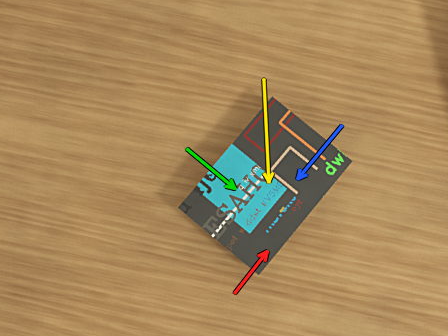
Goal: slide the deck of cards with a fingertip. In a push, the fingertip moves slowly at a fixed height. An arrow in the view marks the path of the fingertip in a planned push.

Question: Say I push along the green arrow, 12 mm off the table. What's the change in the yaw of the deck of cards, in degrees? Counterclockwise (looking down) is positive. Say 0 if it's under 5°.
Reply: 21
